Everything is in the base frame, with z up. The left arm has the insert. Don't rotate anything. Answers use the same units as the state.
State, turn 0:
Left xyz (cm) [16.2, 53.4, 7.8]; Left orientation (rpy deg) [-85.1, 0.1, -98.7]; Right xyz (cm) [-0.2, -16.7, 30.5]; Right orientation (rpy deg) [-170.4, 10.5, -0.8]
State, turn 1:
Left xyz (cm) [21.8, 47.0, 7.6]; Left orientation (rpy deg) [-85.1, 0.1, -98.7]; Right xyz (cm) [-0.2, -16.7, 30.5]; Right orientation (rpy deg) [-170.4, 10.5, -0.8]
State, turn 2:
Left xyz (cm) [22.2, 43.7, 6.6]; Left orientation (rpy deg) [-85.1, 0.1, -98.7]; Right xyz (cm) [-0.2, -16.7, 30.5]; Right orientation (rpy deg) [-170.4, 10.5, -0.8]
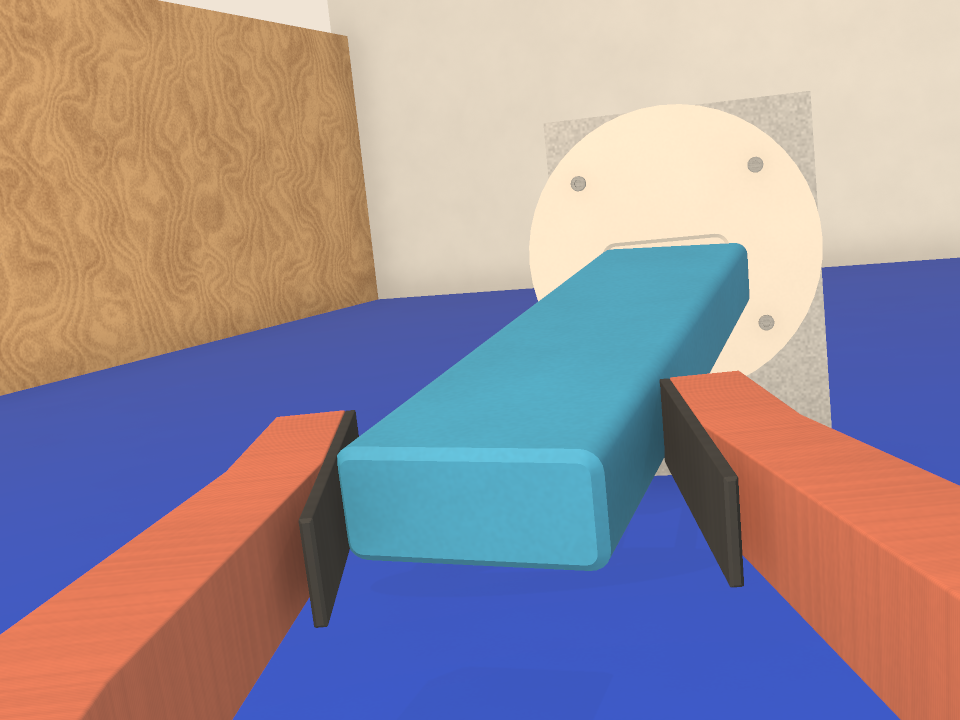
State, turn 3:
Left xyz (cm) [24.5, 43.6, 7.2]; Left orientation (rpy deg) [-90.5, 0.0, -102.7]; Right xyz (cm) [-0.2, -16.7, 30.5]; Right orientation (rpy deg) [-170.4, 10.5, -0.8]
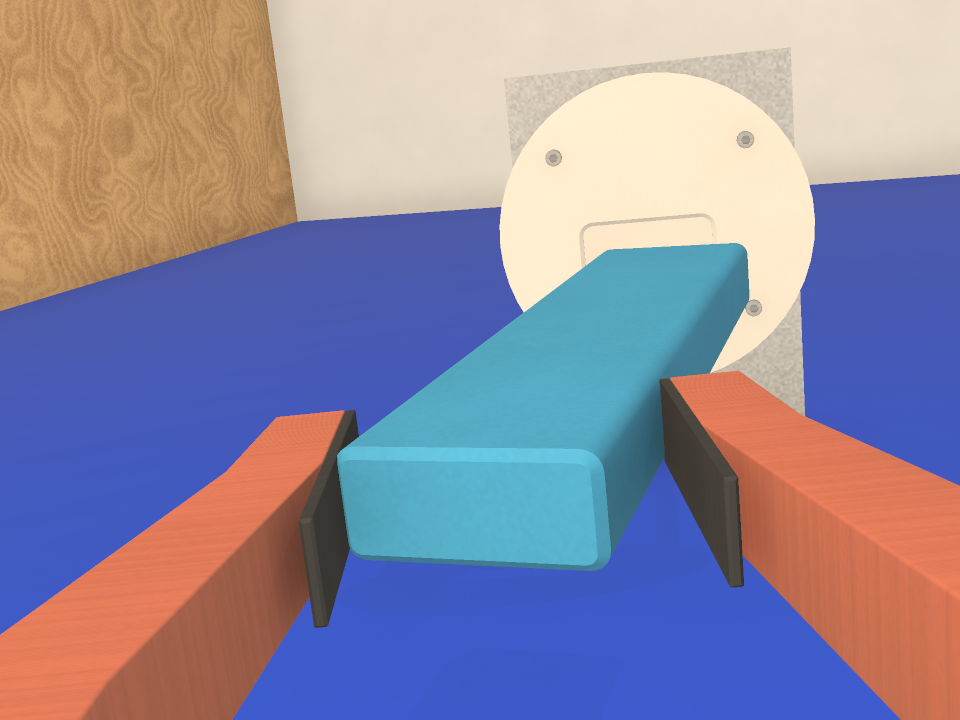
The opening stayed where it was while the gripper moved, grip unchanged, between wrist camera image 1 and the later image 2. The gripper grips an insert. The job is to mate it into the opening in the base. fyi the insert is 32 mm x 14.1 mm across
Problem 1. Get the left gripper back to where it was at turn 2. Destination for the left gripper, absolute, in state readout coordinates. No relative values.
[22.2, 43.7, 6.6]
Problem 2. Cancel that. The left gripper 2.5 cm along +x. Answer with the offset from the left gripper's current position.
[2.5, 0.0, 0.0]
